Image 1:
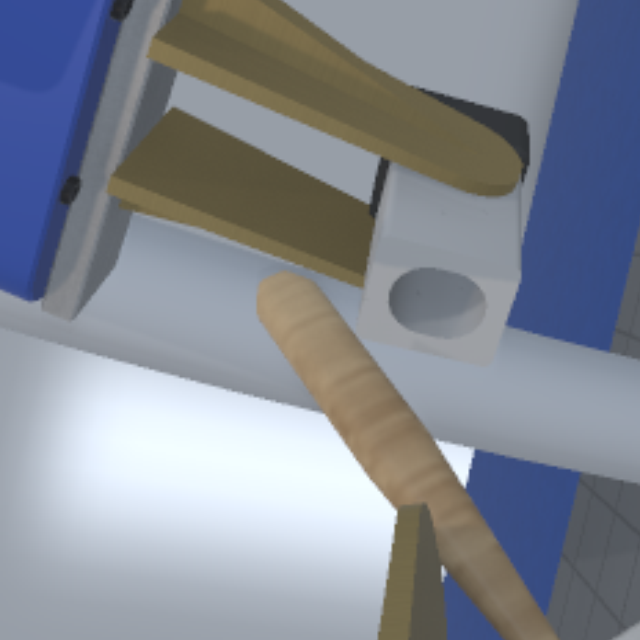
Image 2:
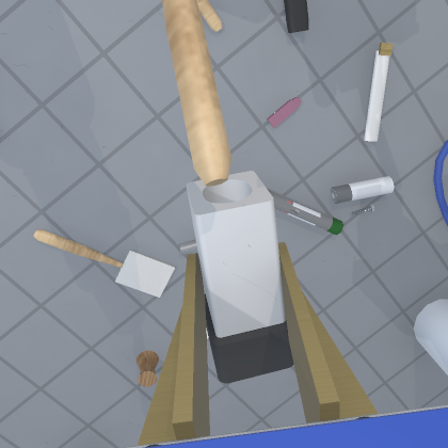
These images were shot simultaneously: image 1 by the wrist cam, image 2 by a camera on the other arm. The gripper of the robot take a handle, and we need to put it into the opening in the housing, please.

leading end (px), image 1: (276, 284)
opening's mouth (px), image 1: (437, 303)
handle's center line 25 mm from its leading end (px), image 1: (359, 400)
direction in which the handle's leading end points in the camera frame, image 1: [-0.56, -0.61, 0.55]
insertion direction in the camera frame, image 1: [-0.04, -0.58, 0.81]
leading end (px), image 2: (216, 182)
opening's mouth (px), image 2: (226, 190)
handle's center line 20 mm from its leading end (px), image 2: (197, 89)
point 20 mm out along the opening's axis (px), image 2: (216, 114)
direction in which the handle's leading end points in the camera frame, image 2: [0.21, 0.96, -0.18]
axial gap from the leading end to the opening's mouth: 12 mm
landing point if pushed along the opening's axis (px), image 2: (224, 236)
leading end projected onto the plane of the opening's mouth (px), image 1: (289, 239)
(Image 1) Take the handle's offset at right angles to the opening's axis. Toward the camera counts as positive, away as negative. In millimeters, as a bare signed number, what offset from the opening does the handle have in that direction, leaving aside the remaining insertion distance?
6
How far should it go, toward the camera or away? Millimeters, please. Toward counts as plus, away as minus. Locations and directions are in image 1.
-6 mm
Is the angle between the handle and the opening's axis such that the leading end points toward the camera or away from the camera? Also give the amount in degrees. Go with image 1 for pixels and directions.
toward, 3°
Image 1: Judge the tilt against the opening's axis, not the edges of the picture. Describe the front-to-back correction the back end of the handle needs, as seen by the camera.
Leaning toward the camera
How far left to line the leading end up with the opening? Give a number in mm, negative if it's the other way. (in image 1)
-23
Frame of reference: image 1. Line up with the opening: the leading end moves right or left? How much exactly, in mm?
right, 23 mm
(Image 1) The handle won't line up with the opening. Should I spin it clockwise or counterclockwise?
Spin it 23° clockwise.
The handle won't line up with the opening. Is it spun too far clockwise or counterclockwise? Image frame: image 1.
It's spun 23° too far counterclockwise.
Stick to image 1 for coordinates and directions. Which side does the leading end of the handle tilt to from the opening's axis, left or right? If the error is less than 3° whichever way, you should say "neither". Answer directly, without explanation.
left
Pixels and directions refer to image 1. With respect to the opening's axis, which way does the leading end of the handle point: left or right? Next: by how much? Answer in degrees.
left, 34°
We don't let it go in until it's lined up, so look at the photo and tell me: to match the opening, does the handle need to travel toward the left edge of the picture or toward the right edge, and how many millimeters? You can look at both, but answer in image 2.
Toward the right edge, 2 mm
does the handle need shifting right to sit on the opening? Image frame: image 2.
yes
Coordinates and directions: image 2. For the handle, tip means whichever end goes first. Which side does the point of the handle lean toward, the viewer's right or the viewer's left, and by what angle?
The viewer's right, 3°
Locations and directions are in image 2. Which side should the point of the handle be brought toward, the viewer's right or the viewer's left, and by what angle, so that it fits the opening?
The viewer's left, 3°
